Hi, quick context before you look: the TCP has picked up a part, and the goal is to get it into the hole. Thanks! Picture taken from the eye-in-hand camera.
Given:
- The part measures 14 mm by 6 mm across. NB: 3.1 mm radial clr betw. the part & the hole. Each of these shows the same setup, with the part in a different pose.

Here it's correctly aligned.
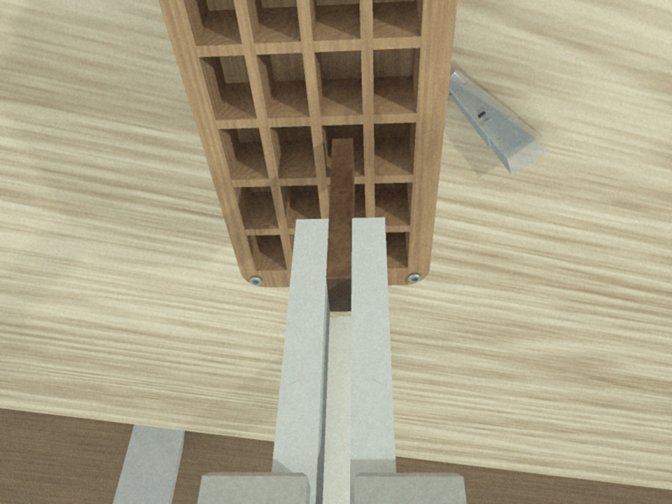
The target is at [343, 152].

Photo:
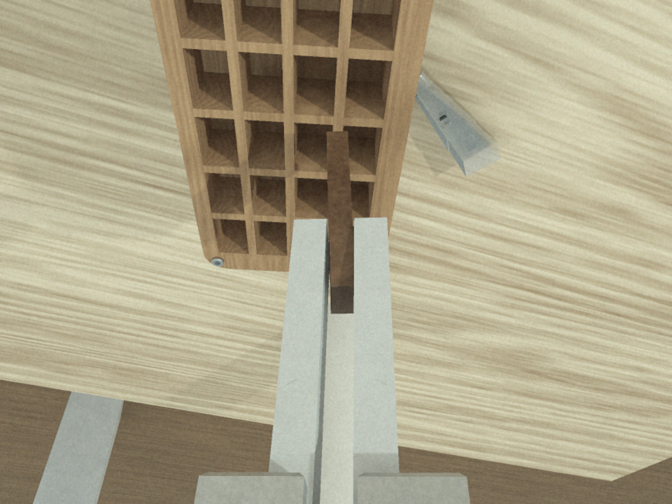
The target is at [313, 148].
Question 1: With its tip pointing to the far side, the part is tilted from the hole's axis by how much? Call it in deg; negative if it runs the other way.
-4

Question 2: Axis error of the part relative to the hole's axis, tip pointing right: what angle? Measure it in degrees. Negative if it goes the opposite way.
-3

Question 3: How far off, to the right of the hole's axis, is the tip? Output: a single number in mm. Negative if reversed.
7.4

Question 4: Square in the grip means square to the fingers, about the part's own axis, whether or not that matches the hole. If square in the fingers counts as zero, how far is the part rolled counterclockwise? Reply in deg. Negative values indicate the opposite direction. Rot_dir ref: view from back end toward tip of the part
-4

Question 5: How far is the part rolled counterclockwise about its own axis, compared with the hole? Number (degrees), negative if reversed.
3
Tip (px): [336, 148]
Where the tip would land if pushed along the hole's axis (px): [337, 125]
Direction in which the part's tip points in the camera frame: [-0.03, -0.82, 0.57]

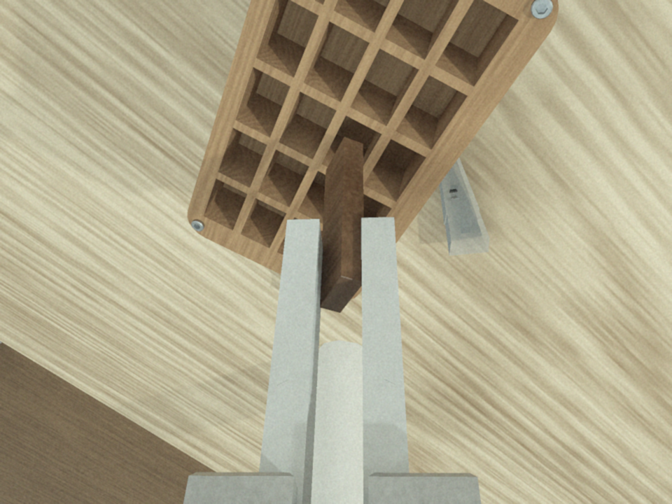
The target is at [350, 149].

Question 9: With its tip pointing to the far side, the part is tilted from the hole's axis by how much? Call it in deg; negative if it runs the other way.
-2

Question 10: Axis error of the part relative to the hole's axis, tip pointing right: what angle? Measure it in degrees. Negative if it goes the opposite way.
-14

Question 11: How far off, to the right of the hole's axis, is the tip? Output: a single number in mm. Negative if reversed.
-1.0

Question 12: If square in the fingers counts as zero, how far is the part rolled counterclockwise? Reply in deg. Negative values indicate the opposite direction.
-27

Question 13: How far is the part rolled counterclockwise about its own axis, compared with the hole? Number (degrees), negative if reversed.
-1
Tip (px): [343, 156]
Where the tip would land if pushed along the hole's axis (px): [349, 144]
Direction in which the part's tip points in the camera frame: [0.02, -0.76, 0.65]

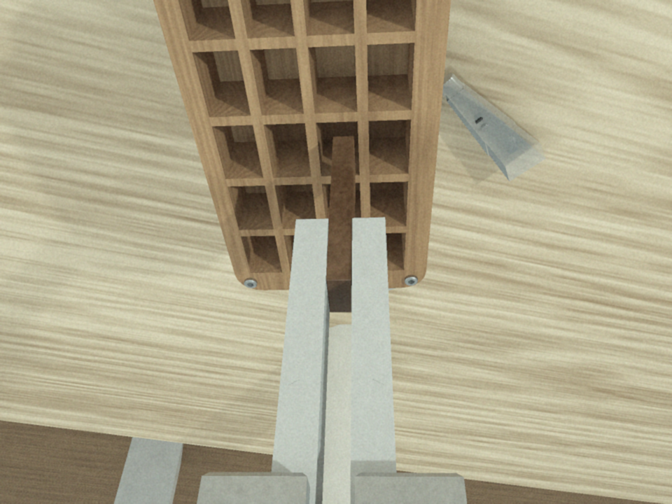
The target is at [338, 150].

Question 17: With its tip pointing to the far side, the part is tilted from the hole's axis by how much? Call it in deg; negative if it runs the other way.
-3

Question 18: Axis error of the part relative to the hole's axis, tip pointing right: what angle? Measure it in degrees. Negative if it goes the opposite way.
0

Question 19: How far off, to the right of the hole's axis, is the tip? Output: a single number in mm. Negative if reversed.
1.9

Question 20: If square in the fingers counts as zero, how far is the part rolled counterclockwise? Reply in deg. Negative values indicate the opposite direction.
0

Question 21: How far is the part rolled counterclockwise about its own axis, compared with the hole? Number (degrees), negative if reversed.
0
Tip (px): [344, 154]
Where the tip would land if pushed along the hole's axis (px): [344, 151]
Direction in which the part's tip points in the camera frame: [0.03, -0.78, 0.63]

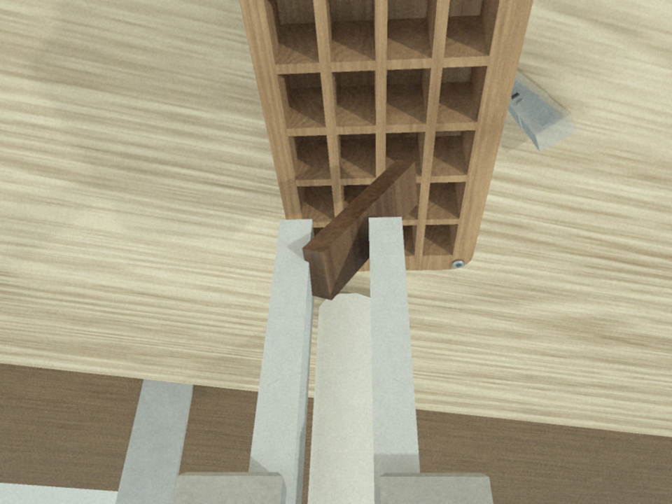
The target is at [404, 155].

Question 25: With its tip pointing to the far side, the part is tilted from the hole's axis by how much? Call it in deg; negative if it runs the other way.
22

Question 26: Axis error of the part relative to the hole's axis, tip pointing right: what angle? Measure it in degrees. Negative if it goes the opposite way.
27

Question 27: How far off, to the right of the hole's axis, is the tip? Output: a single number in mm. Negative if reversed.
0.4

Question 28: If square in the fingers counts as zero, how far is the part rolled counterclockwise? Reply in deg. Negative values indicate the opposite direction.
6

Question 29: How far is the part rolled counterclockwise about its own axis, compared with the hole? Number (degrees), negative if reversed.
10
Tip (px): [407, 181]
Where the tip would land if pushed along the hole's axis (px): [405, 147]
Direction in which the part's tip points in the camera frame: [0.51, -0.52, 0.69]

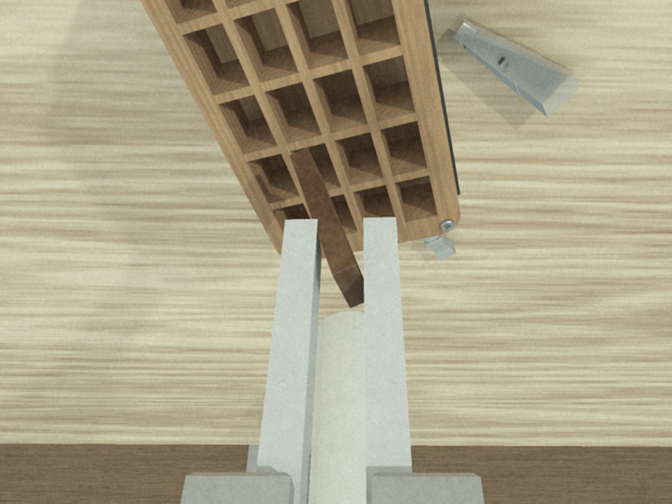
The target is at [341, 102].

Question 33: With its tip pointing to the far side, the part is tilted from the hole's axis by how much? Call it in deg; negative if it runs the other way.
5

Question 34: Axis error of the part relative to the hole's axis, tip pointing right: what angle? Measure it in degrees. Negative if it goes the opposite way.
-14

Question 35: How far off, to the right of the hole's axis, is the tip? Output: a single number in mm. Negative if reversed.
-10.2

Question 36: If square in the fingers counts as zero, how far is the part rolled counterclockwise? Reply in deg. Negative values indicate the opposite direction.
16

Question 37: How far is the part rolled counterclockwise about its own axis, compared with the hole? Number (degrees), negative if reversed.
2
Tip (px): [306, 168]
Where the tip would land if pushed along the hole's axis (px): [308, 136]
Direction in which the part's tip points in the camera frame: [-0.25, -0.66, 0.71]

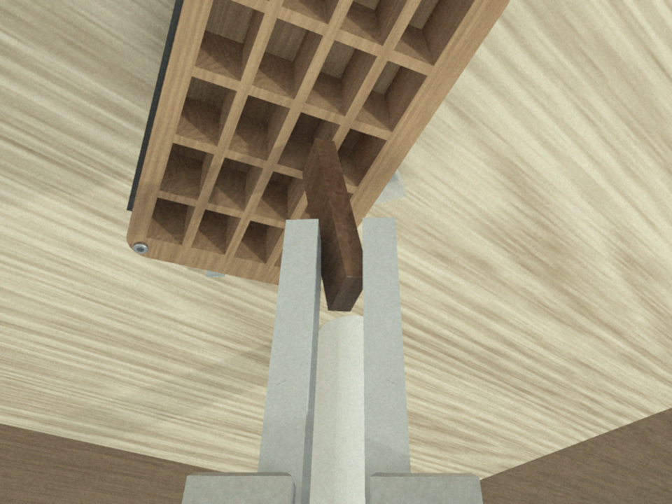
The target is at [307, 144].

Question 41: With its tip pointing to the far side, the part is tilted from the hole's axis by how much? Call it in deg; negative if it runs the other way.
0

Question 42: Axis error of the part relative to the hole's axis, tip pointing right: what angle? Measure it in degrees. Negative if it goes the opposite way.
-6

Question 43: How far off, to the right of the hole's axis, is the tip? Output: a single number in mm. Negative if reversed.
2.8

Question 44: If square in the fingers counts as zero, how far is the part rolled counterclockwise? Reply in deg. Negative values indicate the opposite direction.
-22

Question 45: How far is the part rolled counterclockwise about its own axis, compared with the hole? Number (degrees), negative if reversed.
6
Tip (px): [317, 157]
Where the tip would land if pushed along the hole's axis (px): [317, 156]
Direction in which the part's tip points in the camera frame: [-0.16, -0.75, 0.64]

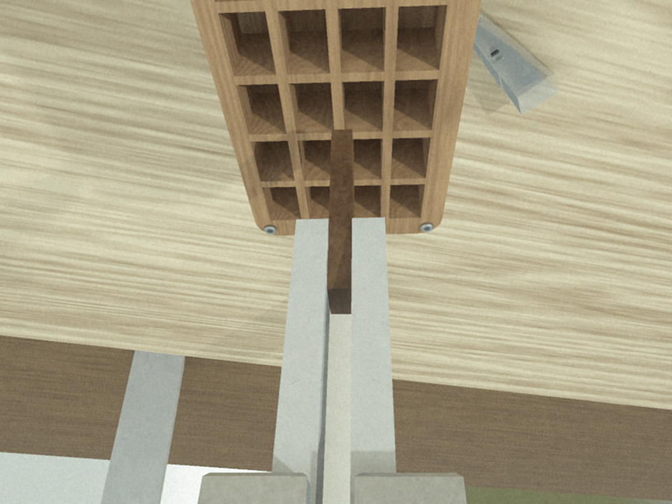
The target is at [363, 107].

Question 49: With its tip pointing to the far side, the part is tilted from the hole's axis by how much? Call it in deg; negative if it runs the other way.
0

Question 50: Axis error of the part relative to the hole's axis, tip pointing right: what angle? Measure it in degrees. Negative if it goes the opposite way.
0

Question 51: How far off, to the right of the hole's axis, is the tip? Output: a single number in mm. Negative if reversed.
-6.0

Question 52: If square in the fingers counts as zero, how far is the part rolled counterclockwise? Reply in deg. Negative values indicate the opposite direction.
0

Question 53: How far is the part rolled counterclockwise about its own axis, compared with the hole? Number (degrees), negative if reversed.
1
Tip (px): [343, 146]
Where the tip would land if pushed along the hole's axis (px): [343, 117]
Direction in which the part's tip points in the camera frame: [0.02, -0.84, 0.54]
